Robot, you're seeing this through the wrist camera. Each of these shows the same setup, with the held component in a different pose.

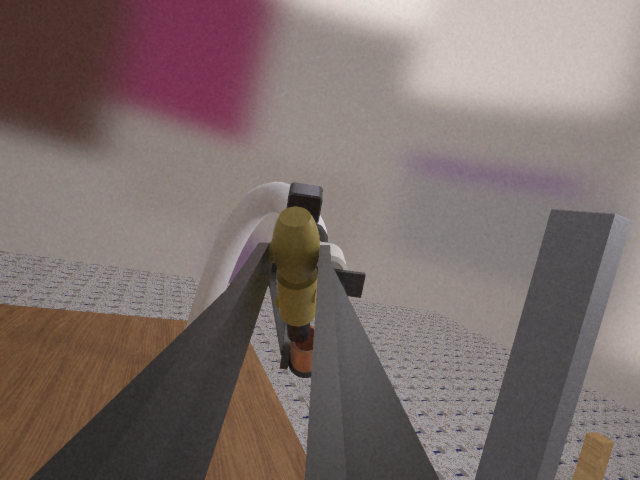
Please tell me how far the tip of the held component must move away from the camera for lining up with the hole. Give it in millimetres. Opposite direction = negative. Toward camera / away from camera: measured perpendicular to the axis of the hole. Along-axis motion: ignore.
-2.0
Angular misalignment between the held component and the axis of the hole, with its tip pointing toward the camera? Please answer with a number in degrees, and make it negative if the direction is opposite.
1
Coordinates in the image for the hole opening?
[306, 338]
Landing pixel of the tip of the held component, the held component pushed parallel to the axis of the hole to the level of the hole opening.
[298, 334]

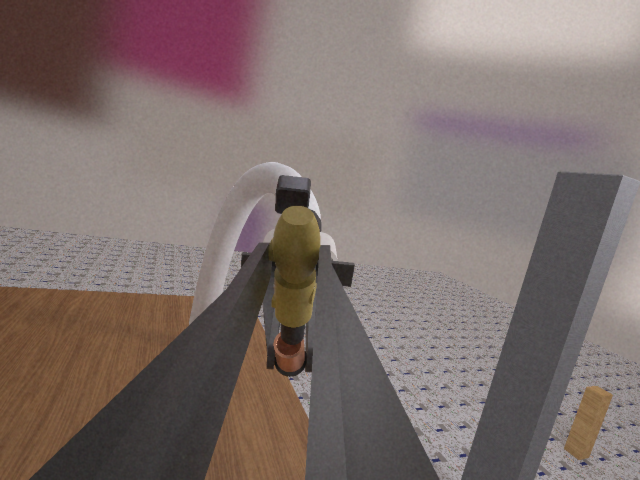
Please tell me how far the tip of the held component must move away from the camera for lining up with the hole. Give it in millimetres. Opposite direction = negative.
2.4
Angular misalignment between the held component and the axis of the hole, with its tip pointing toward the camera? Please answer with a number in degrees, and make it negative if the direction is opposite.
8
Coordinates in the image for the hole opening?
[288, 343]
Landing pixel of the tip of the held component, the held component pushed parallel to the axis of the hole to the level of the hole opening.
[293, 347]

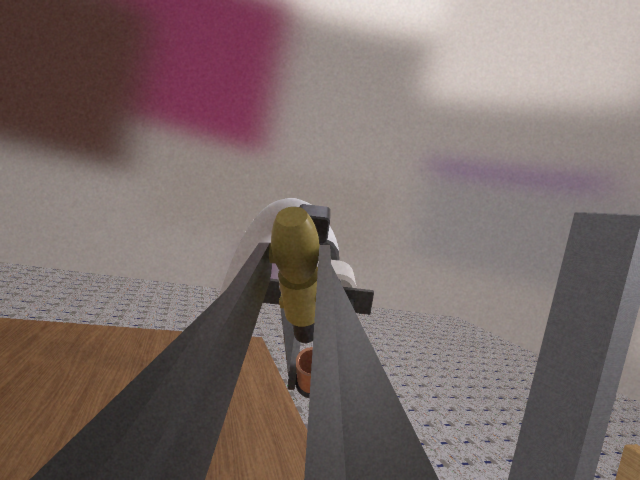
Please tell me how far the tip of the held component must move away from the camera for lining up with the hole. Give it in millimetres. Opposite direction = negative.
-5.2
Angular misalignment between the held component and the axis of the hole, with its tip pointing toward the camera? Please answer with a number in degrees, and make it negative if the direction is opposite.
0
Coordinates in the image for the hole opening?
[311, 361]
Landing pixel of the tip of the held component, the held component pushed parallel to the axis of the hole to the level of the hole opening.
[306, 352]

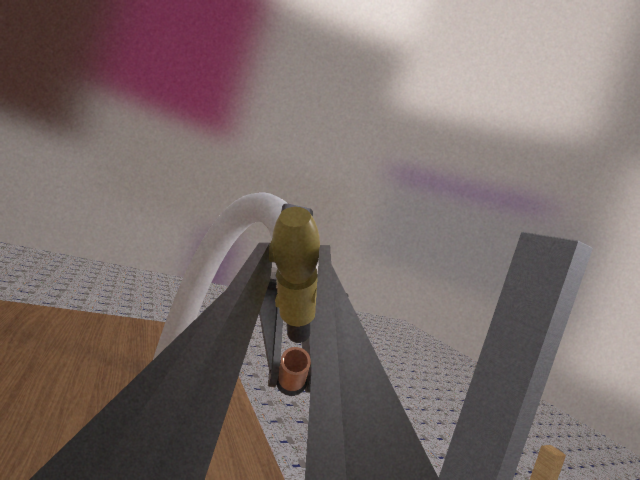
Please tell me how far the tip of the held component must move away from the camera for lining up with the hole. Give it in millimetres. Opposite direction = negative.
-1.8
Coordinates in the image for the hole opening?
[295, 360]
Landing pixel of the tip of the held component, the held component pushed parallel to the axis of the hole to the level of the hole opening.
[293, 356]

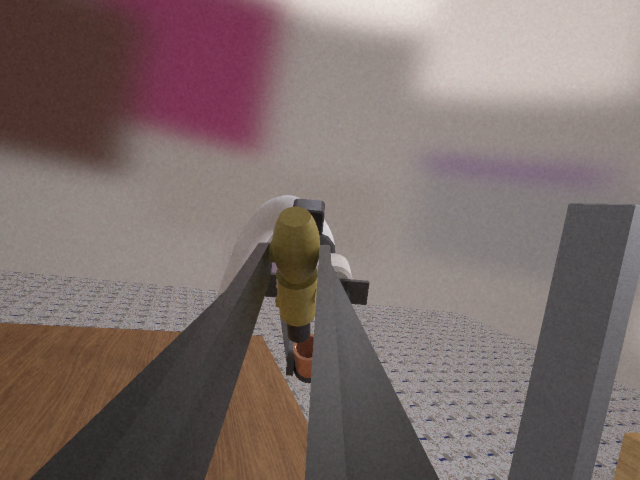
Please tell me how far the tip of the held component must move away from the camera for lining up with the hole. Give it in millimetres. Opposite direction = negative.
2.9
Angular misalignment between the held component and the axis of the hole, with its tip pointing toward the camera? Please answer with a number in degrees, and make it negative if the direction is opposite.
0
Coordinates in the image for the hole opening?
[308, 346]
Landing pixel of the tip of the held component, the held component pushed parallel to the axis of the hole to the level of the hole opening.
[300, 352]

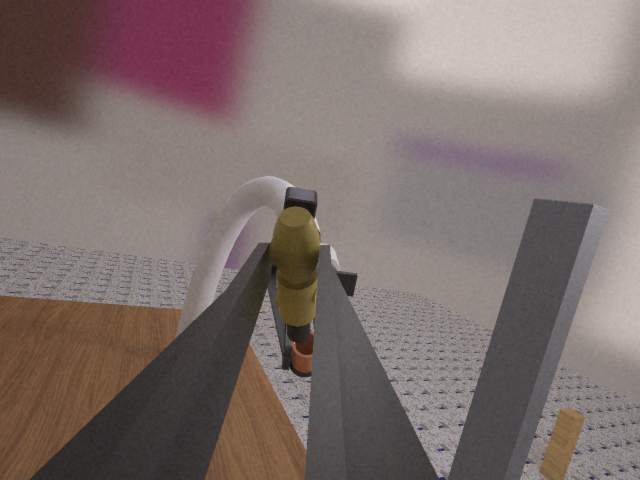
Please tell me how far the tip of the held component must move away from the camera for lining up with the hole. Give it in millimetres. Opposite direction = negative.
5.2
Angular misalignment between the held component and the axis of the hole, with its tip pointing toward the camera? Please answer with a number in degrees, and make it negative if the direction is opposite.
4
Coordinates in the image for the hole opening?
[306, 343]
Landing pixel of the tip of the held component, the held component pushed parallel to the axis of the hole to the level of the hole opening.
[297, 351]

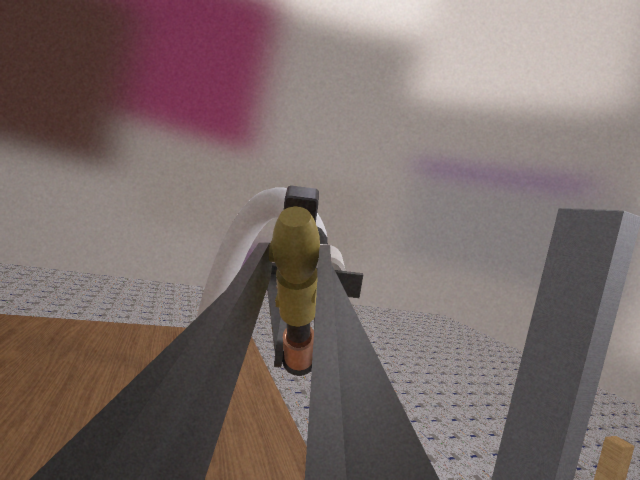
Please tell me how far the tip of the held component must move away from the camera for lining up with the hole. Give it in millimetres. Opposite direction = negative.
0.0
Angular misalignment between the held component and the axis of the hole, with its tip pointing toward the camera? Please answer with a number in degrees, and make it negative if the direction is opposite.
0
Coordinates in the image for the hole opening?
[298, 336]
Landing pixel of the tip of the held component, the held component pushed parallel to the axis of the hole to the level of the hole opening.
[298, 336]
